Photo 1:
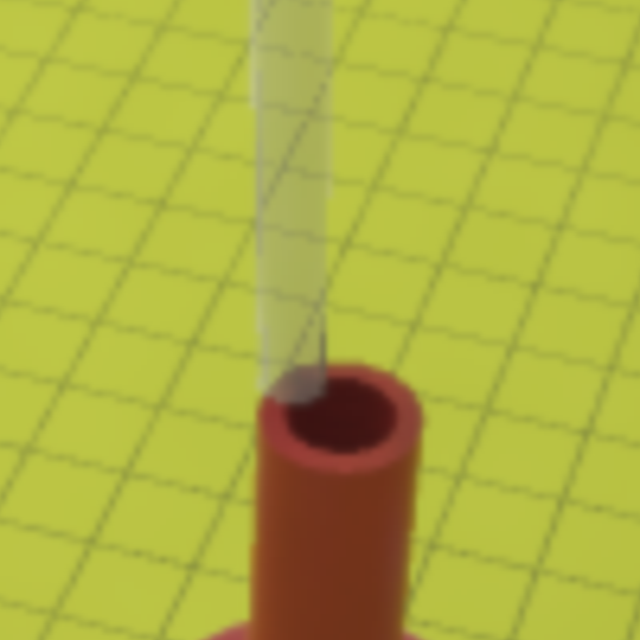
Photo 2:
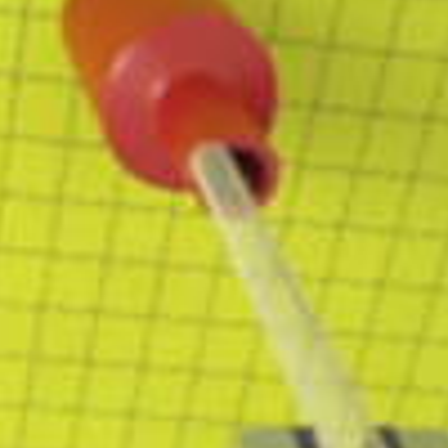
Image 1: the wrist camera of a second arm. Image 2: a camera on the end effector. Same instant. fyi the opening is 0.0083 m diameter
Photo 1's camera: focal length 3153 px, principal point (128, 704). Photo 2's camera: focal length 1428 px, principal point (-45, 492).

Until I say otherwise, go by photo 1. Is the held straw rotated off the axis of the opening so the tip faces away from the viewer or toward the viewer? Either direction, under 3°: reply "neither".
neither
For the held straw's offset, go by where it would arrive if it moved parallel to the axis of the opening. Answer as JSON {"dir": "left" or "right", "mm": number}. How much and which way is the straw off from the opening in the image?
{"dir": "left", "mm": 3.6}
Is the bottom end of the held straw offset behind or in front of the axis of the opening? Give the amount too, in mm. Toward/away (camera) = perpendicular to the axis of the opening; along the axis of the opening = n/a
3.1 mm behind
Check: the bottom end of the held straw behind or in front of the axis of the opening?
Behind
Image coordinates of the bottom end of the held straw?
(292, 381)
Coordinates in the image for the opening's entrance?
(340, 415)
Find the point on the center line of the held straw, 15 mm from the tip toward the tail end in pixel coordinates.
(291, 213)
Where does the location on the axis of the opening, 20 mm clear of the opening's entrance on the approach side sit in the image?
(356, 191)
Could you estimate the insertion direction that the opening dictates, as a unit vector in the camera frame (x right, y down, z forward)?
[0.00, 0.68, 0.73]
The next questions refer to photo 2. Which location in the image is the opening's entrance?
(236, 177)
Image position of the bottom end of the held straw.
(209, 160)
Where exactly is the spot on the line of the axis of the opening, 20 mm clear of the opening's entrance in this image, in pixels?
(271, 231)
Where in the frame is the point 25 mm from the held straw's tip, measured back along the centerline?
(241, 225)
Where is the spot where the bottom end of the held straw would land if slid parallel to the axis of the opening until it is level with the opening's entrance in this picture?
(209, 159)
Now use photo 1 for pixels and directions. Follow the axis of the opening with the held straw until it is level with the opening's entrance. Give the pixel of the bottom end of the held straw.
(292, 383)
